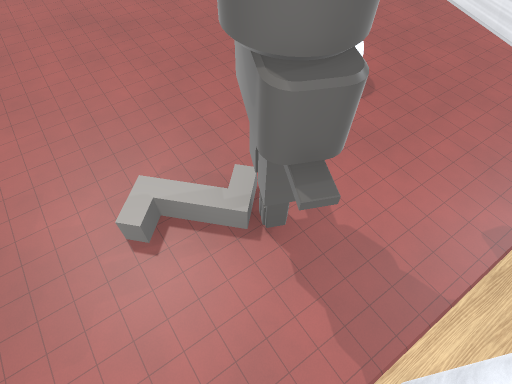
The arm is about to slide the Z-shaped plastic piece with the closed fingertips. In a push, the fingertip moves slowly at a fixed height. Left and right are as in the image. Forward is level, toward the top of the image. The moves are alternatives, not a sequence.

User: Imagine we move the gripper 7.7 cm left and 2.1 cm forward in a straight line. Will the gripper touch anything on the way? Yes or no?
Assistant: Yes

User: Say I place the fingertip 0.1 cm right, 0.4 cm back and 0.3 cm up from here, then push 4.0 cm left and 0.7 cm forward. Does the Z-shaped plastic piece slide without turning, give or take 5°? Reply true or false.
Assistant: true

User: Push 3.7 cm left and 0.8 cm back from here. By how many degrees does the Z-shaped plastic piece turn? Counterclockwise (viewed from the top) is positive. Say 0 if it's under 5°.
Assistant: -9
